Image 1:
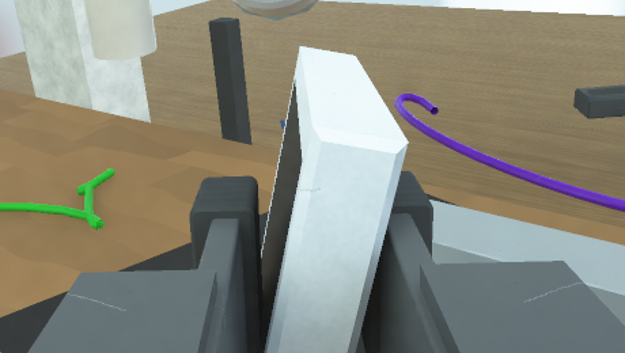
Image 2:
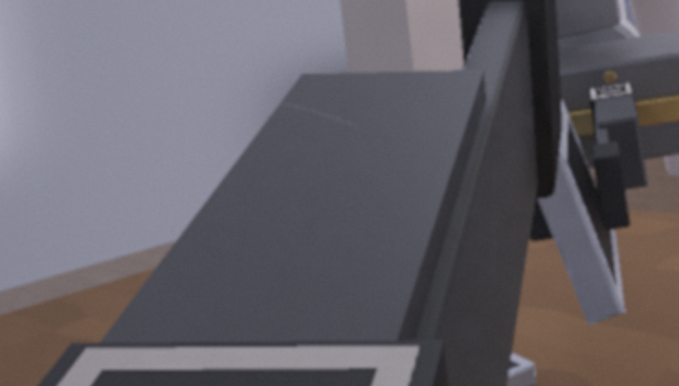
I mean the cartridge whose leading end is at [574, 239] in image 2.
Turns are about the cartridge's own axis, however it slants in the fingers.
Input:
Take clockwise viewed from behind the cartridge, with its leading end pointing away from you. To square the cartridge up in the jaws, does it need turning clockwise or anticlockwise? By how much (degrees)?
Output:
12.1° anticlockwise
